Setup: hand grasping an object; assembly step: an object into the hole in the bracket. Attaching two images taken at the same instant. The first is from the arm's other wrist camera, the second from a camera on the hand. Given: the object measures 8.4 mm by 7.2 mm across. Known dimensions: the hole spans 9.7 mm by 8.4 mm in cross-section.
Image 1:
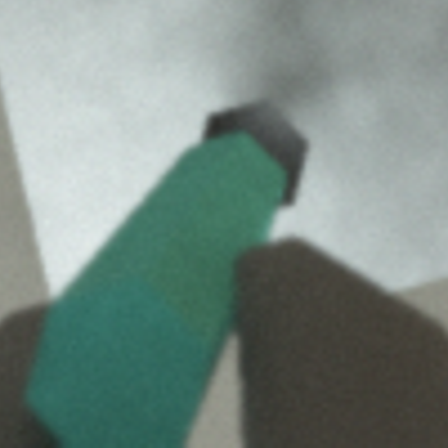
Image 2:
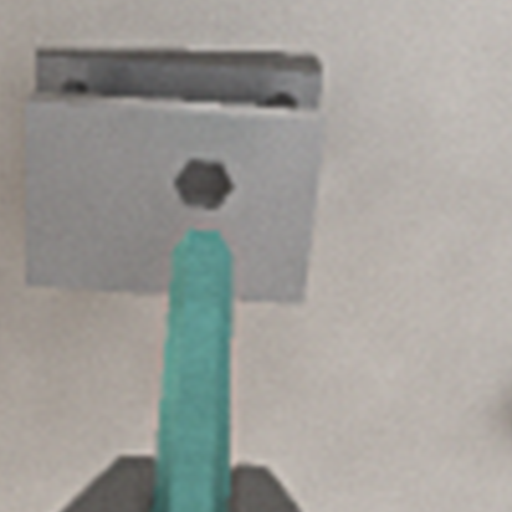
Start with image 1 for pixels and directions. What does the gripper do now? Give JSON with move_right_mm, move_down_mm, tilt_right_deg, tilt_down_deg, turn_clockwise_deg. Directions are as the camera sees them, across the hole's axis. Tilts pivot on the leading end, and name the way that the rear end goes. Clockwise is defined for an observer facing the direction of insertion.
{"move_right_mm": 0.2, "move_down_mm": 0.0, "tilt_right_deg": 0, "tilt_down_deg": 0, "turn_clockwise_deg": 0}
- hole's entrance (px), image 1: (250, 159)
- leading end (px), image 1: (229, 189)
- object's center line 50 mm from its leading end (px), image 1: (165, 295)
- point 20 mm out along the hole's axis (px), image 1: (233, 188)
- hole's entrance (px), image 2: (203, 184)
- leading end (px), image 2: (202, 252)
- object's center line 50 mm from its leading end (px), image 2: (191, 481)
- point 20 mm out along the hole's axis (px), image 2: (201, 247)
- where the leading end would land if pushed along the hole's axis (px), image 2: (204, 184)
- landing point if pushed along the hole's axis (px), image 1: (248, 159)
